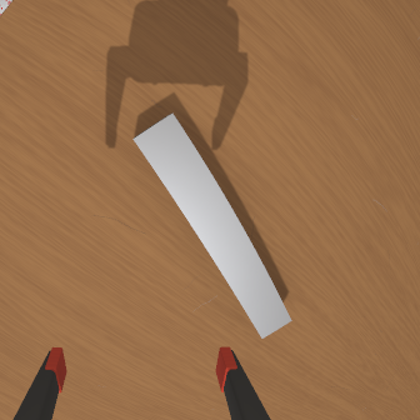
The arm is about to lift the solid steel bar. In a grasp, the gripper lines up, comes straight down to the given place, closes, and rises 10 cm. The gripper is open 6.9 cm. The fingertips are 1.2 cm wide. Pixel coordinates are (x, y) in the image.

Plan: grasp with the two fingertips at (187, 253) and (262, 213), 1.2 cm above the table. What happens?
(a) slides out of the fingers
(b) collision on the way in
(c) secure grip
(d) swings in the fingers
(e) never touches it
c
